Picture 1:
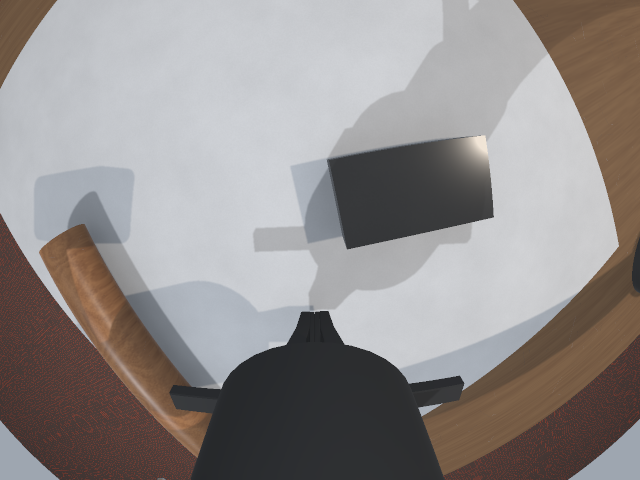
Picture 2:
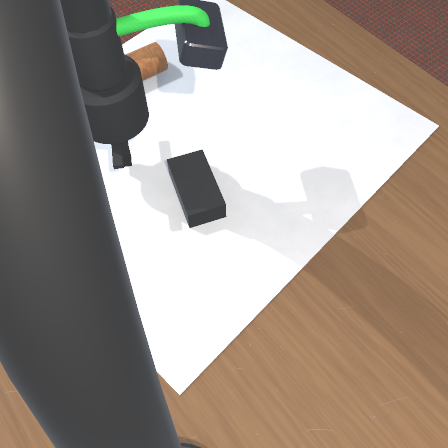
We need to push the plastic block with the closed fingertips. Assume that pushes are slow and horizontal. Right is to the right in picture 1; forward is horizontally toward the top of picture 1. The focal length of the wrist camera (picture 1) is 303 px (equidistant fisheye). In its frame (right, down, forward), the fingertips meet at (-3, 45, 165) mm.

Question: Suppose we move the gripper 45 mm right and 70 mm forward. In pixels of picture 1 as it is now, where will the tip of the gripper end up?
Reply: (405, 194)

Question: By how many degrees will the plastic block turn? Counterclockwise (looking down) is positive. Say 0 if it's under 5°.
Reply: -10

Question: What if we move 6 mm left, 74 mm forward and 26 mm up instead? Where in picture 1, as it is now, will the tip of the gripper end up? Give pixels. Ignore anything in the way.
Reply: (298, 191)

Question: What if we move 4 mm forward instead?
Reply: (315, 314)

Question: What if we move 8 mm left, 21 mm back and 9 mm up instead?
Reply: (301, 359)

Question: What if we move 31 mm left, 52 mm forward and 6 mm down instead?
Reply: (255, 228)
